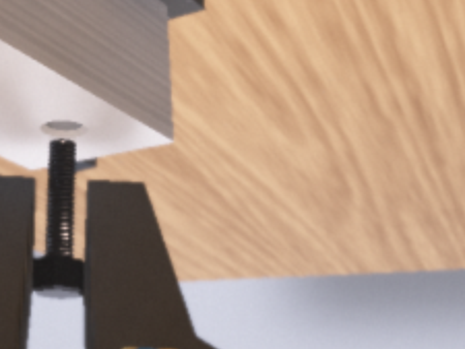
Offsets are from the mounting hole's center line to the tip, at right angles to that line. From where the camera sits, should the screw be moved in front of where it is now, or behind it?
in front
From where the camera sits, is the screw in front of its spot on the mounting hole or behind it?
behind
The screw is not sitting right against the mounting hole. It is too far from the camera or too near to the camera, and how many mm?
Too far from the camera, by 2.8 mm.
